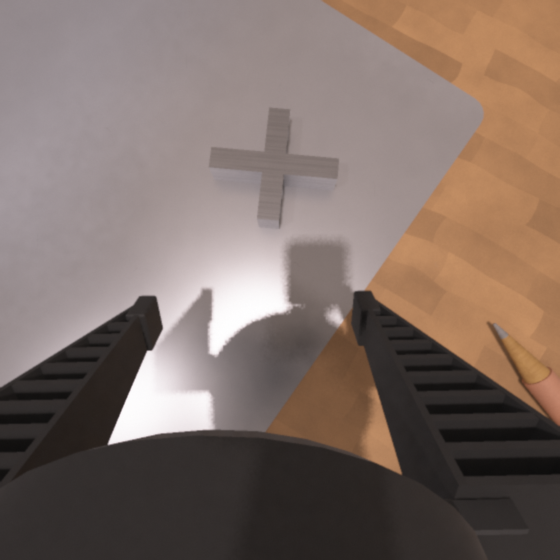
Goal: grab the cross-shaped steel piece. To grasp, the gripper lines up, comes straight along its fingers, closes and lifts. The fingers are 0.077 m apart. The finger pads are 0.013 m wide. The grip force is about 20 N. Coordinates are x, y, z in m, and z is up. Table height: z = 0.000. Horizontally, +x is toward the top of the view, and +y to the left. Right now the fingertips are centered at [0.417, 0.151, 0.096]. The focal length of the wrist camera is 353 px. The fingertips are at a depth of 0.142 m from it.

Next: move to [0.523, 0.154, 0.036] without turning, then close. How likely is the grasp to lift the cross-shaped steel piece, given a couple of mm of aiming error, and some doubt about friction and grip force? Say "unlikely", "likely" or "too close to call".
unlikely

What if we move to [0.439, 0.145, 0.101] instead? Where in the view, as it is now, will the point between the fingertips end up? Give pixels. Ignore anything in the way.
[272, 253]

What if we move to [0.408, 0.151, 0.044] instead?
[262, 331]

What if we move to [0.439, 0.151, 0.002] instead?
[266, 282]

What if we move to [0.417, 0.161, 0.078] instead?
[237, 311]

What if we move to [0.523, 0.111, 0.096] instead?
[351, 66]

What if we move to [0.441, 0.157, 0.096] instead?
[243, 250]

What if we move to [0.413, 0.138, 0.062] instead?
[288, 322]
